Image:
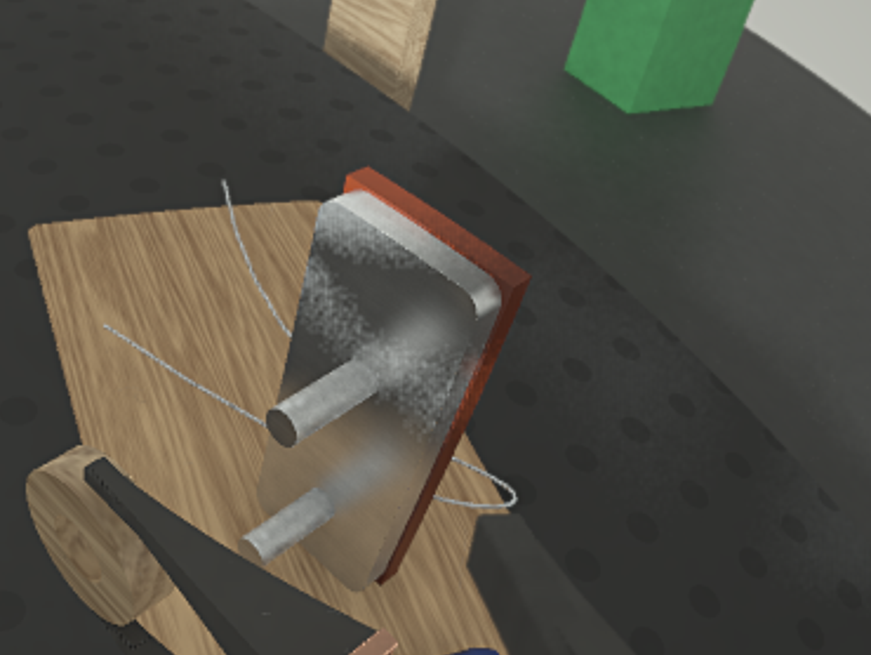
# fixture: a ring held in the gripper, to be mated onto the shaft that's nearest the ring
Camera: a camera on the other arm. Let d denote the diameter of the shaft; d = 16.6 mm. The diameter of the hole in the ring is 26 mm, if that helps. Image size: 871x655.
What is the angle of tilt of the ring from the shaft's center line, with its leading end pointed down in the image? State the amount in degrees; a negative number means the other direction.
0
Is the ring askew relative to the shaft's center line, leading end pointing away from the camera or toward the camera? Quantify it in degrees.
0 degrees
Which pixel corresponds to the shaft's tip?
[281, 428]
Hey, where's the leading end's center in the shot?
[119, 522]
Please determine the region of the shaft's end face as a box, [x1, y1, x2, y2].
[265, 408, 296, 447]
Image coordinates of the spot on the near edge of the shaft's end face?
[291, 421]
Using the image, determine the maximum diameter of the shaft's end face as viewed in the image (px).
44 px
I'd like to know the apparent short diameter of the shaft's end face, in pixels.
24 px
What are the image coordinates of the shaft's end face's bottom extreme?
[292, 446]
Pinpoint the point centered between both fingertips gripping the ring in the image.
[89, 531]
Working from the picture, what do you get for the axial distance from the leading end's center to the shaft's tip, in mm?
77.8 mm
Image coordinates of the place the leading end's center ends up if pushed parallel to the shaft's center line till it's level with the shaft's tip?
[282, 421]
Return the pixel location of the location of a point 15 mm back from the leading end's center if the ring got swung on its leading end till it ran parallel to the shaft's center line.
[84, 544]
